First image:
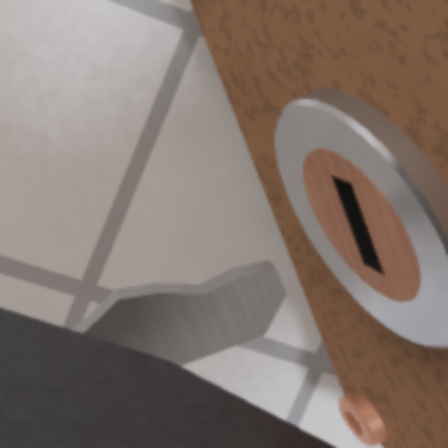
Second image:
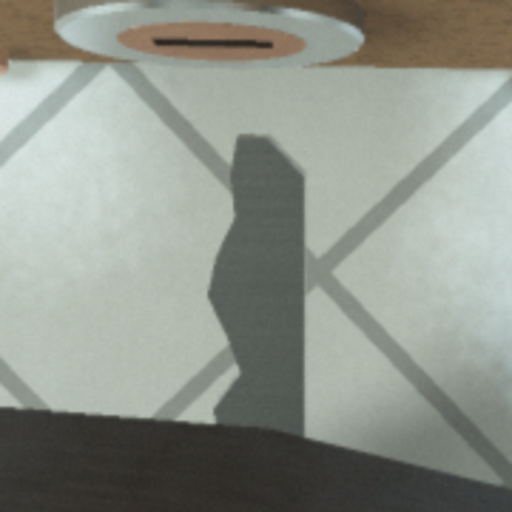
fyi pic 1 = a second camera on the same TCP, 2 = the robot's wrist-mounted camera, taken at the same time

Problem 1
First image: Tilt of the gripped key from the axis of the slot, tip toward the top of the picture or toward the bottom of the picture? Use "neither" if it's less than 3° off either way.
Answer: Down
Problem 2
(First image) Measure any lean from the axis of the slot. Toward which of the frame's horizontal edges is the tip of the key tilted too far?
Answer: Toward the bottom edge
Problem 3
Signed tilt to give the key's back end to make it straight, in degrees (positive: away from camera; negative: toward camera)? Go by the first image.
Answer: -13°
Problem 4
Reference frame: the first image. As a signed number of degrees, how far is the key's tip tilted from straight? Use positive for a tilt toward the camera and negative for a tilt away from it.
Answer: +13°
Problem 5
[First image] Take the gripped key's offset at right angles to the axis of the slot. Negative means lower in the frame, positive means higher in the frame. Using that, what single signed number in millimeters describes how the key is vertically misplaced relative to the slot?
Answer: -0.6 mm
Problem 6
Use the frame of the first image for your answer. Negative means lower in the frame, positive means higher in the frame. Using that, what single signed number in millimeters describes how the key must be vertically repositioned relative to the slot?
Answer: +0.6 mm
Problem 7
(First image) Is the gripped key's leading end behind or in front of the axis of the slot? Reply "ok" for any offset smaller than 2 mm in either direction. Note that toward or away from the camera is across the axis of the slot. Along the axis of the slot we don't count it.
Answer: Behind
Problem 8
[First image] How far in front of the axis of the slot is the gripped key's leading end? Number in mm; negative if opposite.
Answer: -4.5
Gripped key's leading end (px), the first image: (278, 276)
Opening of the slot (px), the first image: (358, 225)
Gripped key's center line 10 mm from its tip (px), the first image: (169, 318)
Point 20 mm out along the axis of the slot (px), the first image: (148, 337)
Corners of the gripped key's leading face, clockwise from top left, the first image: (269, 259), (276, 269), (286, 294), (279, 284)
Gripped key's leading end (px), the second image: (253, 136)
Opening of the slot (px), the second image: (213, 42)
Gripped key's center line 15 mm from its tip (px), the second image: (255, 312)
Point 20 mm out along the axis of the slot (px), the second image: (213, 303)
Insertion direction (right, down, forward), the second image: [0.01, -1.00, -0.07]
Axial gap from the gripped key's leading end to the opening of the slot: 6.7 mm
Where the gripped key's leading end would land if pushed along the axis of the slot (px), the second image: (253, 52)
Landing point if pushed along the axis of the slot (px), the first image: (344, 241)
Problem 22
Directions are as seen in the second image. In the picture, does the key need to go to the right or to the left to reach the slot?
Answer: It needs to go to the left.
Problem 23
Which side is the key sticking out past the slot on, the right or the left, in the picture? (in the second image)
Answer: right
